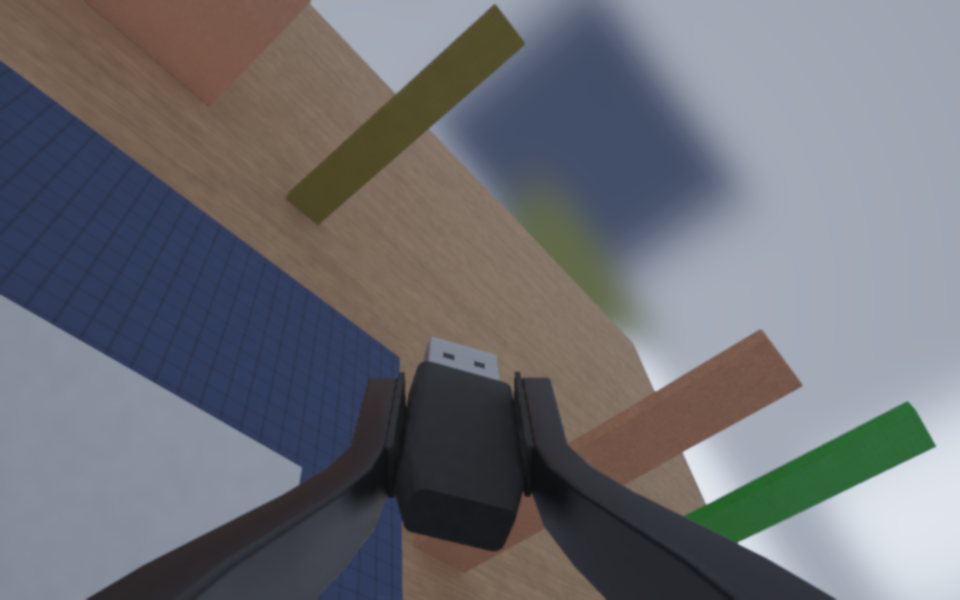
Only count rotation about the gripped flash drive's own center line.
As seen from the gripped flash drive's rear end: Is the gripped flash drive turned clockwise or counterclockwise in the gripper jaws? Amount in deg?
18° clockwise
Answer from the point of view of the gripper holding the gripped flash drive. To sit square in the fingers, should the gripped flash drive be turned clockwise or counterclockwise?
counterclockwise
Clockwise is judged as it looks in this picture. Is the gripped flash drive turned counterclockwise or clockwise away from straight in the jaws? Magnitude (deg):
18° clockwise
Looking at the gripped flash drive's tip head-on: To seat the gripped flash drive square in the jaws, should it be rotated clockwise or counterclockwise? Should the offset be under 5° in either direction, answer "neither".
clockwise
